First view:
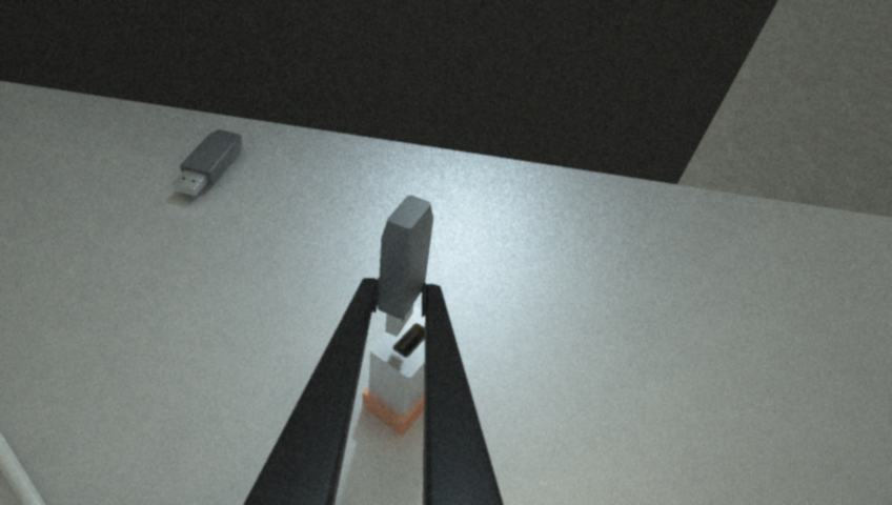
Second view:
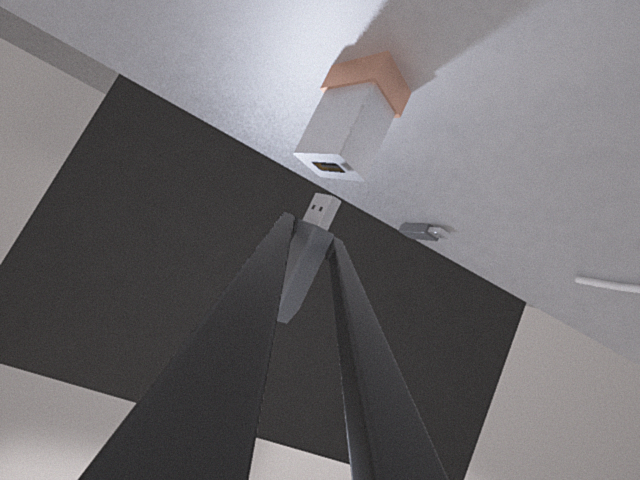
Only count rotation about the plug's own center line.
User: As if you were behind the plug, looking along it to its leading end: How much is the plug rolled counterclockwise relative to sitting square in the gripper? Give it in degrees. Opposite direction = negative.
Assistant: -23
